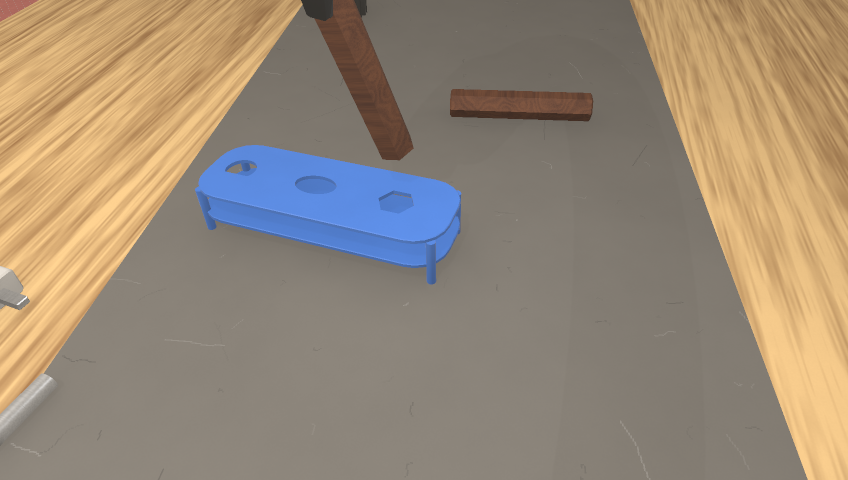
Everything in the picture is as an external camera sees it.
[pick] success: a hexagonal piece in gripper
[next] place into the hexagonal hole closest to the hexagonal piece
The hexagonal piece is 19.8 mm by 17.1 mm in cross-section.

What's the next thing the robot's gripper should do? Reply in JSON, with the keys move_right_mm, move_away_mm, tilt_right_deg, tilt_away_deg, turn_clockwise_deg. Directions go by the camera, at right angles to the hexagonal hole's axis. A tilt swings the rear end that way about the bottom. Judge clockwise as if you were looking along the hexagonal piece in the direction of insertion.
{"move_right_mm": -2.3, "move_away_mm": -14.8, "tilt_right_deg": 16, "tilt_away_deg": 10, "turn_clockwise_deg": 0}
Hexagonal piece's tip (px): (397, 149)
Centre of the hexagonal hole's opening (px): (396, 201)
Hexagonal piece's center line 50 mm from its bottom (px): (363, 72)
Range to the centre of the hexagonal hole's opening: 32.2 cm
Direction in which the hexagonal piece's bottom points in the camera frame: [0.27, 0.59, 0.76]
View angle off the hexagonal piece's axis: 49°
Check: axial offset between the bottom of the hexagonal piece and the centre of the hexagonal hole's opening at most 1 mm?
No
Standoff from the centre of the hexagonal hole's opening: 22.8 mm
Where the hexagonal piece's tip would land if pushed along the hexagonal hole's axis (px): (399, 184)
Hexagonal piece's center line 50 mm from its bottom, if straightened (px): (391, 58)
